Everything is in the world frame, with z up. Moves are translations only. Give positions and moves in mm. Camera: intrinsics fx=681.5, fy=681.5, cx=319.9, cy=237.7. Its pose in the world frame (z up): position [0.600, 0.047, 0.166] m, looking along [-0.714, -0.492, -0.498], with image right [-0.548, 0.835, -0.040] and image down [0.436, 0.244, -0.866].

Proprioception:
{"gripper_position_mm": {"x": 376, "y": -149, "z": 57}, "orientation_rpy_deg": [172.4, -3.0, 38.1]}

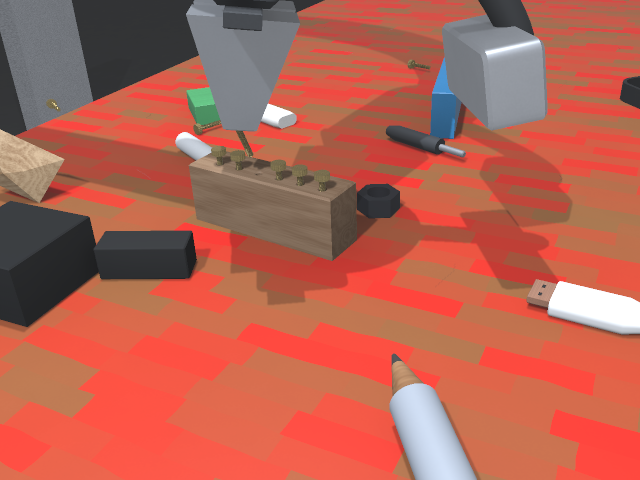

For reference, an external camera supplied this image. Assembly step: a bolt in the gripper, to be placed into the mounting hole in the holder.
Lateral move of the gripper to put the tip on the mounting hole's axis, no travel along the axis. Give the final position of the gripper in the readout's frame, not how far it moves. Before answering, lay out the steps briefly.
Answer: Now at {"x": 376, "y": -149, "z": 57}
Move by {"x": -2, "y": 2, "z": 0}
x: 376 - 2 = 374
y: -149 + 2 = -147
z: 57 + 0 = 57
Final answer: {"x": 374, "y": -147, "z": 57}
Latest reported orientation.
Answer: [172.4, -3.0, 38.1]
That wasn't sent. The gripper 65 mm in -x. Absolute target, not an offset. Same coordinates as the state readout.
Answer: {"x": 311, "y": -149, "z": 57}
